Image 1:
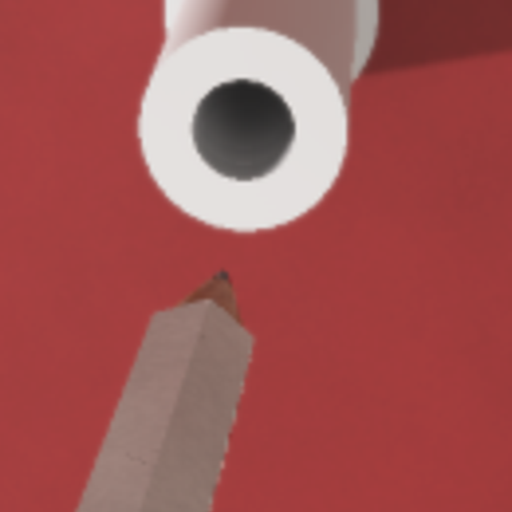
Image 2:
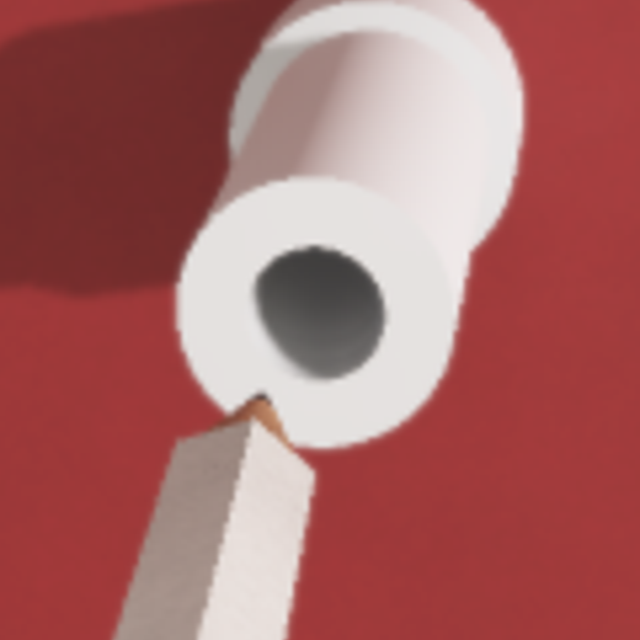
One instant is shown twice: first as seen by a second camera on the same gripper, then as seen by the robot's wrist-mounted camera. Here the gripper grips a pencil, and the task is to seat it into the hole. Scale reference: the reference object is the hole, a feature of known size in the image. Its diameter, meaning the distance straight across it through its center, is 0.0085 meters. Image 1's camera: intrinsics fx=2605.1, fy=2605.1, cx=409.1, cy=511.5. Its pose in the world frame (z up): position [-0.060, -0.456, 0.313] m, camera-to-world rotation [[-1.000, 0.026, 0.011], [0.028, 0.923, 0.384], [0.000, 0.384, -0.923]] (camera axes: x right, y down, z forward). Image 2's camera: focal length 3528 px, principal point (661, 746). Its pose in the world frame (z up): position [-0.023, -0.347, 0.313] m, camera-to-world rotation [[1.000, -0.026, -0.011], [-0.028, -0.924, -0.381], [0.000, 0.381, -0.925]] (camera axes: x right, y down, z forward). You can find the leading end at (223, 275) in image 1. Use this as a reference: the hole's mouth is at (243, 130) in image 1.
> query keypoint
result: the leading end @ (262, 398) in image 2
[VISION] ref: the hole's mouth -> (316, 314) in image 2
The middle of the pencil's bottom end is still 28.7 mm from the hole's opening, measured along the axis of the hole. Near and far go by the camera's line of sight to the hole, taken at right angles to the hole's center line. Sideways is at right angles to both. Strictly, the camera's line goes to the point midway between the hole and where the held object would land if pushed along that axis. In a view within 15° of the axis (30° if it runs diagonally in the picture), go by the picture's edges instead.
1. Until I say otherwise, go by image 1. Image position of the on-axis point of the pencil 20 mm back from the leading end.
(192, 370)
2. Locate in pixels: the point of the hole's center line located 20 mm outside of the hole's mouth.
(227, 197)
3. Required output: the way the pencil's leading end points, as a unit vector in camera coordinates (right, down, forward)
[0.03, -0.39, 0.92]
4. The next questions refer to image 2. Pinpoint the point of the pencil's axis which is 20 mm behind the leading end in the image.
(232, 517)
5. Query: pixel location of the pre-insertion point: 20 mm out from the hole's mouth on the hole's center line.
(283, 411)
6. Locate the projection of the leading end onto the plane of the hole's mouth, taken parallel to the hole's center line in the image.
(311, 260)
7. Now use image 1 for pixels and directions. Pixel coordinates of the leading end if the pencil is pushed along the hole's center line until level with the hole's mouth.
(246, 170)
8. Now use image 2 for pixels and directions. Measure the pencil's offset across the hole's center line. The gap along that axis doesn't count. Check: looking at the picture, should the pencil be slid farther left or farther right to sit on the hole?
Farther right
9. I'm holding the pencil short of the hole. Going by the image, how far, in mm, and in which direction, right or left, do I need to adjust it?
1.3 mm, right
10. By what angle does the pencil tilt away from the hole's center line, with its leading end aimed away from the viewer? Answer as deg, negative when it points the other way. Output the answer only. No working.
1
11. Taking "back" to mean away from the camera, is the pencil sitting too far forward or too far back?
too far forward
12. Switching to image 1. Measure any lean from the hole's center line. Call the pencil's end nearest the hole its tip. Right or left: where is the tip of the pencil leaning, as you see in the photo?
right
